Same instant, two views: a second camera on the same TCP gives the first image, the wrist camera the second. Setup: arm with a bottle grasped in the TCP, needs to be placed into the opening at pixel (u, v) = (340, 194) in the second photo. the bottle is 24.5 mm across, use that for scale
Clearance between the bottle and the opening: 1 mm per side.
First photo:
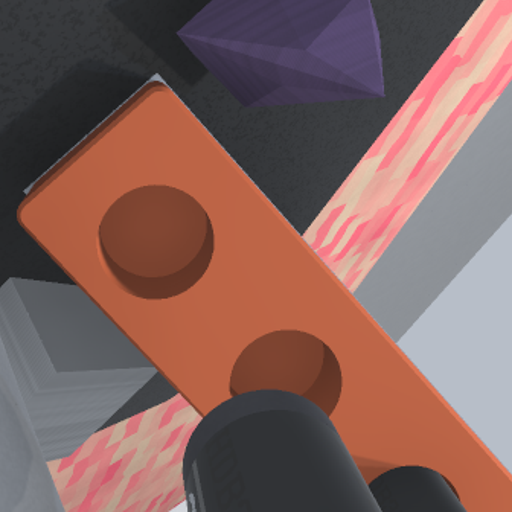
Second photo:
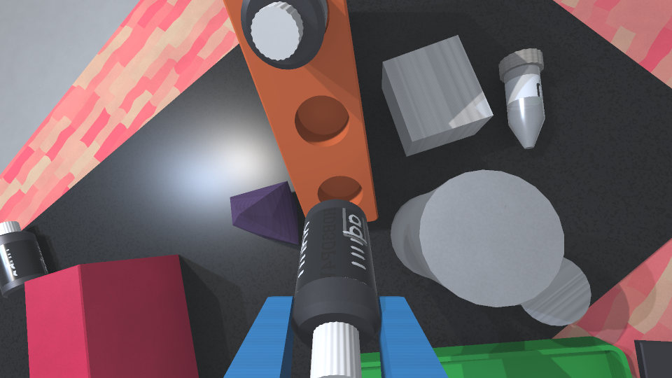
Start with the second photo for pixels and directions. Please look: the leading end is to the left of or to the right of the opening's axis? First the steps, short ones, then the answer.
Leading end at (336, 220), opening at (340, 194)
Gap along the axis ≈ 44.8 mm
Pushed straight in, it lands at (335, 160)
Its miss has a component of 4.1 px to the left
Scale that way ≈ 1.8 px/mm
Offset = 4.1 / 1.8 = 2.3 mm
Answer: Left

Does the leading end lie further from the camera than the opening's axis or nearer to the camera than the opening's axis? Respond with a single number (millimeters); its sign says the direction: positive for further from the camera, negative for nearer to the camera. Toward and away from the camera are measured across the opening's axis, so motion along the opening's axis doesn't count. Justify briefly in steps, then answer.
The second photo: leading end at (336, 220), opening at (340, 194)
The first photo: leading end at (259, 454), opening at (155, 242)
Let g be the gap along the axis, d the offset away from the second photo's camera, and s the offset to the right in the second photo
s ≈ -2.3 mm
In the second photo it looks 10.4 mm out along the axis: 0.64 g + 0.77 d + 0.01 s = 10.4
In the first photo it looks 33.8 mm out along the axis: 0.32 g - 0.87 d + 0.38 s = 33.8
Solving: g = 44.5 mm, d = -23.5 mm
Answer: -23.5

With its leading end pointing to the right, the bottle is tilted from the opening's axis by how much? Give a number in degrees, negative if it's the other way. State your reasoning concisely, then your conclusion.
Leading end at (336, 220)
50 mm back along its center line: (336, 351)
If it were straight, that would be at (336, 356)
The difference has a component of 0.7 px to the left
At about 3.88 px/mm, that's 0.7 / 3.88 = 0.2 mm
Its back end leans asin(0.2 / 50) = 0° that way
Answer: 0

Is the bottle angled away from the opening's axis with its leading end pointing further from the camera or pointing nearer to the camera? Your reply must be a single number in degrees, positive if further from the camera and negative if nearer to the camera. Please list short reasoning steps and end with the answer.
Leading end at (336, 220)
50 mm back along its center line: (336, 351)
If it were straight, that would be at (336, 356)
The difference has a component of 4.4 px nearer to the camera
At about 1.59 px/mm, that's 4.4 / 1.59 = 2.8 mm
Its back end leans asin(2.8 / 50) = 3° that way, so its leading end points further from the camera
Answer: 3
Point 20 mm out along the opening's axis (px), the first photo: (160, 276)
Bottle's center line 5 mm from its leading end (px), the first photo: (268, 479)
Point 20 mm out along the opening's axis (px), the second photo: (340, 218)
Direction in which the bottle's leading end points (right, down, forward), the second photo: [0.00, -0.58, 0.82]
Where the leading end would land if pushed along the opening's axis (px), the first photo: (217, 322)

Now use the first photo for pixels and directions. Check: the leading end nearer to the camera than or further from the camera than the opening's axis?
Further

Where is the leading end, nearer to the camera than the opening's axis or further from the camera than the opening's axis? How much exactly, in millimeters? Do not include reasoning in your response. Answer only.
21.7 mm further
